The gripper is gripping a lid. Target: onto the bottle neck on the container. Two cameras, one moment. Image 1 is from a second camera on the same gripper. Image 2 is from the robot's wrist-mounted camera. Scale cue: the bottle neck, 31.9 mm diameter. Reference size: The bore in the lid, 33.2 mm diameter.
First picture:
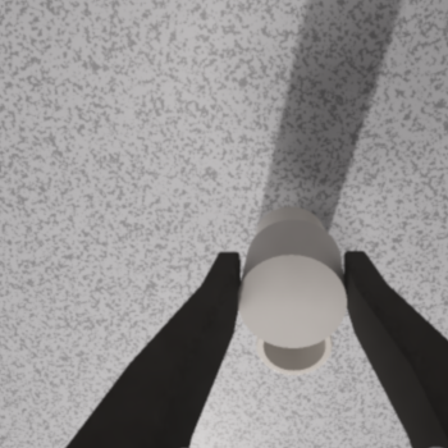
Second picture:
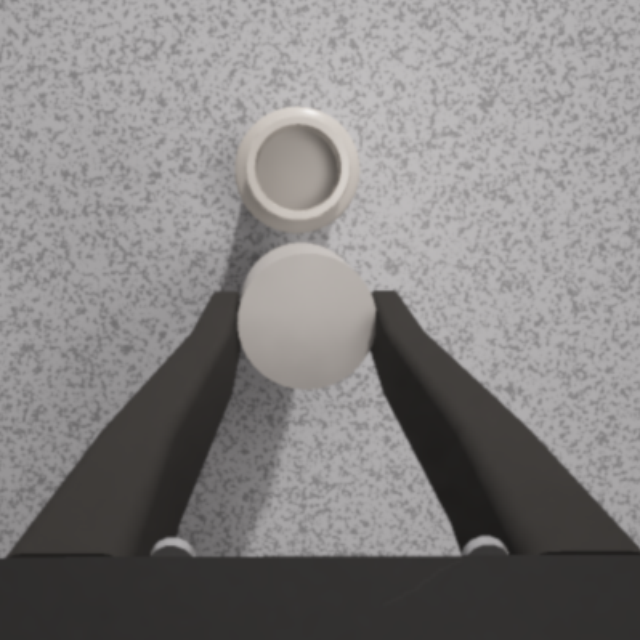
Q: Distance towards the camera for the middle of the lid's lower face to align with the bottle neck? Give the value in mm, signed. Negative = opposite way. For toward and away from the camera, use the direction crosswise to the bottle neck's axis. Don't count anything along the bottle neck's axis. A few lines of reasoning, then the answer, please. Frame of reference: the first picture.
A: Leading end at (293, 262), bottle neck at (294, 346)
Gap along the axis ≈ 1.0 mm
Pushed straight on, it lands at (293, 261)
Its miss has a component of 84.7 px closer to the camera
Scale that way ≈ 2.1 px/mm
Offset = 84.7 / 2.1 = 40.3 mm
Answer: -40.3

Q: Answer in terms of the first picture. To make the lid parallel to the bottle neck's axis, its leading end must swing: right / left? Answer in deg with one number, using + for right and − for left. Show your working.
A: Leading end at (293, 262)
20 mm back along its center line: (292, 290)
If it were straight, that would be at (294, 291)
The difference has a component of 2.5 px left
At about 2.89 px/mm, that's 2.5 / 2.89 = 0.9 mm
Its rear end leans asin(0.9 / 20) = 3° that way, so its leading end points right
Answer: -3

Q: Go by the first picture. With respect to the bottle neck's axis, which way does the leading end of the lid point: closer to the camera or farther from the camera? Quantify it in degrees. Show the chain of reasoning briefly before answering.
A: If it were straight, the lid would be seen about 29° from end-on
It's seen about 28° from end-on
Its rear end leans 29 - 28 = 1° closer to the camera, so its leading end points farther from the camera
Answer: farther, 1°
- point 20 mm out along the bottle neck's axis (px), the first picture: (295, 379)
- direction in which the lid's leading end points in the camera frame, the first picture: [0.04, -0.41, 0.91]
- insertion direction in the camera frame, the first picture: [0.00, -0.43, 0.90]
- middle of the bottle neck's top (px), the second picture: (298, 168)
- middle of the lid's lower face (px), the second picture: (300, 302)
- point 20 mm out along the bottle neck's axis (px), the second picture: (299, 165)
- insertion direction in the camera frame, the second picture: [0.00, -0.10, 1.00]
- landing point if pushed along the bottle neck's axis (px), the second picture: (300, 301)

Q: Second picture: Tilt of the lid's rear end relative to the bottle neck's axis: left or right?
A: right

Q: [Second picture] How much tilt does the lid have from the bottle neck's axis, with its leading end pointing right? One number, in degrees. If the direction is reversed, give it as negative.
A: -3

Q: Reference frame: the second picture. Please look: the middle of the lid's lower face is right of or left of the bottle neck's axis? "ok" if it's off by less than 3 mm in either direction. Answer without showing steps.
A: ok
